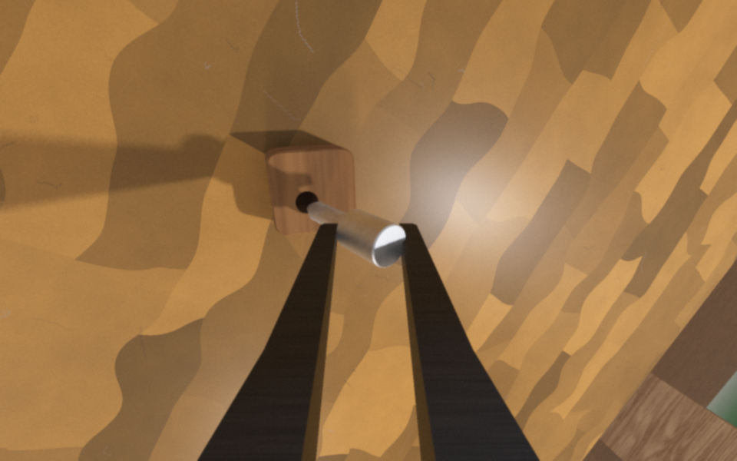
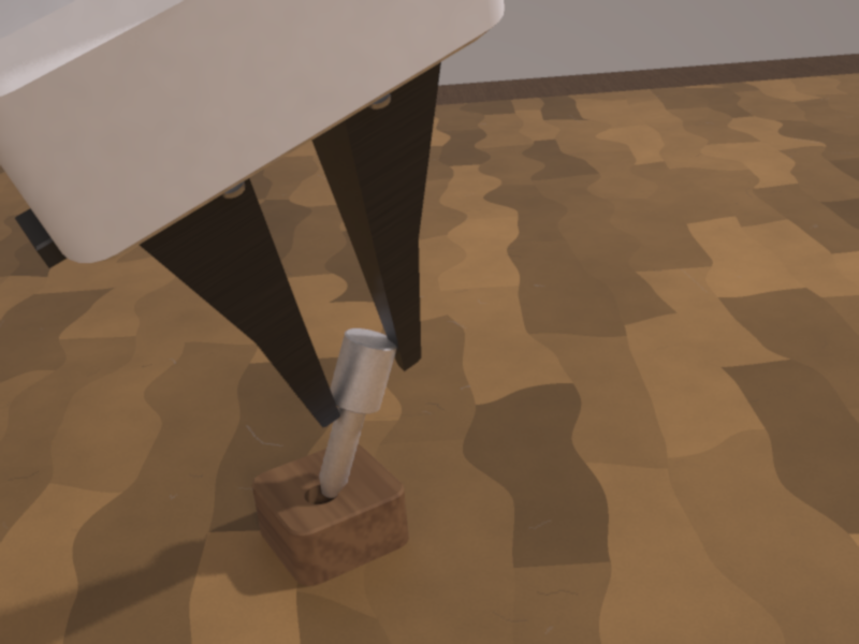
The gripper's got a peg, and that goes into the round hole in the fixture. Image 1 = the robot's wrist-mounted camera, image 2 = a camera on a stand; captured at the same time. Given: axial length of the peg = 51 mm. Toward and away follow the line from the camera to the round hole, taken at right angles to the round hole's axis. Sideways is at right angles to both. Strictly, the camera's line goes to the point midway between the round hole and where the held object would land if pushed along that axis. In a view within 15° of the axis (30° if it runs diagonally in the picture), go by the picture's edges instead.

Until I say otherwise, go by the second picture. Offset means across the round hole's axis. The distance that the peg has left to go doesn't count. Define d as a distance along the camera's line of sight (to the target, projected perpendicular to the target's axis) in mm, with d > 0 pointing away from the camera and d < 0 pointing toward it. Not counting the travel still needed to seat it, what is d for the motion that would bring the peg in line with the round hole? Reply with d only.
1.9
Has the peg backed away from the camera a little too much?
No
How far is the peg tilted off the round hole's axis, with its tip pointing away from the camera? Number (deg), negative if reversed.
-6
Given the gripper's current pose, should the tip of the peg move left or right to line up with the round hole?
Left
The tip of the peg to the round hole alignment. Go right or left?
Left
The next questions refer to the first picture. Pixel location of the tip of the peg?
(311, 208)
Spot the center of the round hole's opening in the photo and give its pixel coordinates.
(307, 202)
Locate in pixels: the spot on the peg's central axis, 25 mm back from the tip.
(344, 224)
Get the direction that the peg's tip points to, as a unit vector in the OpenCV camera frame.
[-0.65, -0.30, 0.70]
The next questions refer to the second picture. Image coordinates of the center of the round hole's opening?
(321, 494)
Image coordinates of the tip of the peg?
(329, 493)
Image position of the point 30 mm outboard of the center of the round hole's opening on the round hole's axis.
(308, 408)
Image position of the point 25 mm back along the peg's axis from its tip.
(349, 418)
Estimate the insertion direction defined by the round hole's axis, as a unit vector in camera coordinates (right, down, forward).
[0.07, 0.90, 0.43]
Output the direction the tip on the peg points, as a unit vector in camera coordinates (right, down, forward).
[-0.27, 0.93, 0.27]
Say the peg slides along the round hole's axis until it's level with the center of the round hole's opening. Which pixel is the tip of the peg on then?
(329, 496)
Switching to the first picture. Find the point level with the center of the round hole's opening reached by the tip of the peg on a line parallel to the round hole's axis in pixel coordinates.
(311, 207)
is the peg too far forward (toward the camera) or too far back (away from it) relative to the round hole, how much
too far back, 3.0 mm
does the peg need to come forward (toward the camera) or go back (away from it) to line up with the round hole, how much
forward, 3.0 mm
